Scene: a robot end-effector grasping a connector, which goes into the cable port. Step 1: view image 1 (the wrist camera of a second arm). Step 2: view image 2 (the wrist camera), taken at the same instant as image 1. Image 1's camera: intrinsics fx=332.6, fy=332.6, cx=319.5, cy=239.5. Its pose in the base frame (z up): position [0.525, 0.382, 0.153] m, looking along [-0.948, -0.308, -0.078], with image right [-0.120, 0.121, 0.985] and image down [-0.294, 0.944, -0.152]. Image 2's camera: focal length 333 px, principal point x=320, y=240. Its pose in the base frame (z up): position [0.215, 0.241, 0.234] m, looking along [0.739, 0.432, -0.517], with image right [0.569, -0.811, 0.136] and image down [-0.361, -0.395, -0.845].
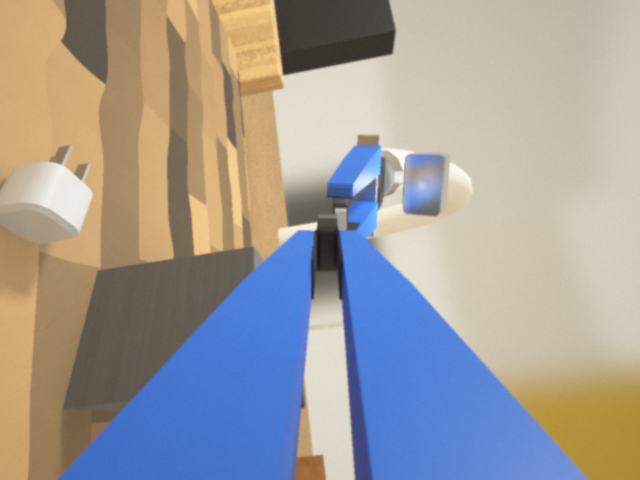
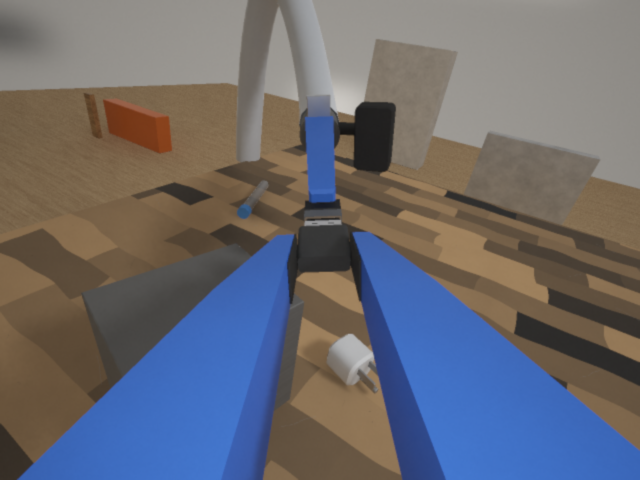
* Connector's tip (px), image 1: x=340, y=227
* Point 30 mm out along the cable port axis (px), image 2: x=324, y=251
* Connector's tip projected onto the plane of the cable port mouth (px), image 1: x=341, y=235
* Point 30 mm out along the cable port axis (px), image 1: x=327, y=220
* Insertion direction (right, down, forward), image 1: [-0.03, 0.31, -0.95]
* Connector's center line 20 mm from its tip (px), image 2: x=323, y=246
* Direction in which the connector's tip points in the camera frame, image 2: [-0.01, -0.52, 0.85]

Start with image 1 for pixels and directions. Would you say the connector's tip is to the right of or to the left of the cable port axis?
Right

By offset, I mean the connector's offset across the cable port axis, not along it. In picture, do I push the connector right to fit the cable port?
No
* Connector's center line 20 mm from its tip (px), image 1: x=339, y=218
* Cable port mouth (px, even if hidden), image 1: x=327, y=235
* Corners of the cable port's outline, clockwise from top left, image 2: x=306, y=218, x=339, y=217, x=339, y=227, x=307, y=228
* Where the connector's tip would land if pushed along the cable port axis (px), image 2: x=322, y=211
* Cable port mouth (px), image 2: x=323, y=223
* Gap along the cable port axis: 16.1 mm

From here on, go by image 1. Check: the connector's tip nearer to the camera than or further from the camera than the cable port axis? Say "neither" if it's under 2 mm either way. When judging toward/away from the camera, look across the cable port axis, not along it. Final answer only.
neither
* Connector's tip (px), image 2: x=322, y=225

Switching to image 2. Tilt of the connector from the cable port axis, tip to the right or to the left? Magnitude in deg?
0 deg
